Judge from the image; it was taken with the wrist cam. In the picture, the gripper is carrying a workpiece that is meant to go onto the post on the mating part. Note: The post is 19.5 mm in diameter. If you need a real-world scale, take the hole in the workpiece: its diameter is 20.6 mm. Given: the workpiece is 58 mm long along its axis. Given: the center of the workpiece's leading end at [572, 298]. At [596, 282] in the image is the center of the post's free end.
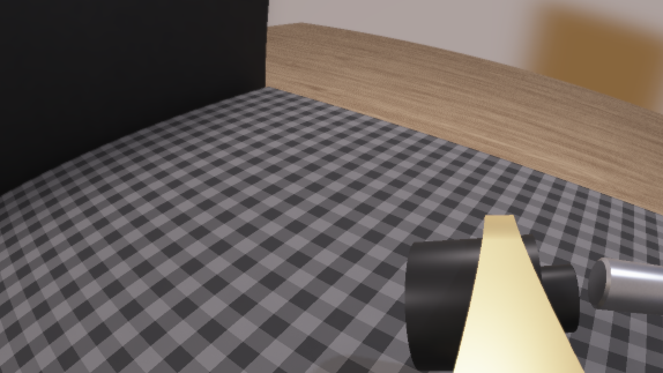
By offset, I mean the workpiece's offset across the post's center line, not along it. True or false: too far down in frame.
True
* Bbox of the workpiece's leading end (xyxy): [565, 263, 580, 331]
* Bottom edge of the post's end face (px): [593, 305]
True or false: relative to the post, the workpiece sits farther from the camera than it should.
True
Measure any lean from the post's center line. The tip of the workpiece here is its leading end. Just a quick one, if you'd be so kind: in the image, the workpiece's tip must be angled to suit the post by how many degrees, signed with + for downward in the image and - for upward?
+12°
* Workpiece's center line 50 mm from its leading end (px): [439, 305]
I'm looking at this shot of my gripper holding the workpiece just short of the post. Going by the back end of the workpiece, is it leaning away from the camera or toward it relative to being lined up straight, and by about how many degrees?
Away from the camera, 8°
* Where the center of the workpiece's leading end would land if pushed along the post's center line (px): [587, 299]
